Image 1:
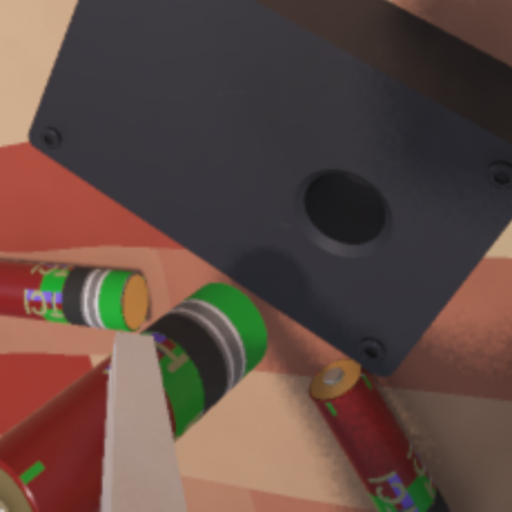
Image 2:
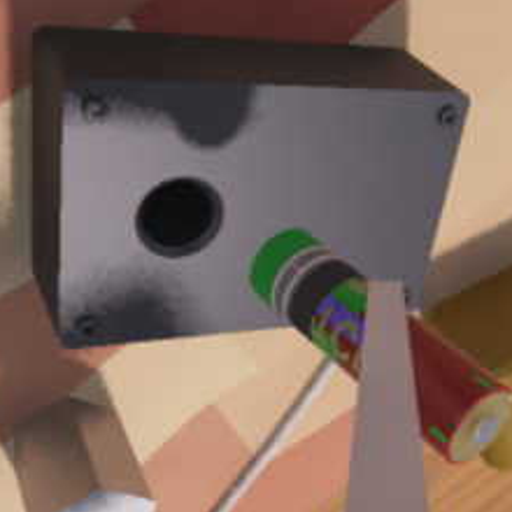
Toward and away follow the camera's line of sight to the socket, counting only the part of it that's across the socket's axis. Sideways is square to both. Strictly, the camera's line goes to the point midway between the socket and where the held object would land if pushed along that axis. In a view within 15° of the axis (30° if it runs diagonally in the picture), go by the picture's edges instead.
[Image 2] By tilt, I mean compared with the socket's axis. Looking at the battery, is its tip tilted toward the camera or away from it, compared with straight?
toward
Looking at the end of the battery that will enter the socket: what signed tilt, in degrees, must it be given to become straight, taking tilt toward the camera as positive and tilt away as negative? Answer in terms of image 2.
-9.9°
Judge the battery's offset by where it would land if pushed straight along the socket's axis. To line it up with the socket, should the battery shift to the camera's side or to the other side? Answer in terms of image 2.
the other side
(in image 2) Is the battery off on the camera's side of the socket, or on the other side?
the camera's side
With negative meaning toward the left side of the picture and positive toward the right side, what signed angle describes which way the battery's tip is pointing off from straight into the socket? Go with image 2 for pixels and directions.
-10.8°
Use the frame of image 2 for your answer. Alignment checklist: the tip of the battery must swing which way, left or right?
right
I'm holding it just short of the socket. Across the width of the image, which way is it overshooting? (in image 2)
To the right.
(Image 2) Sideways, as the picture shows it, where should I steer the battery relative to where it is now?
Further left
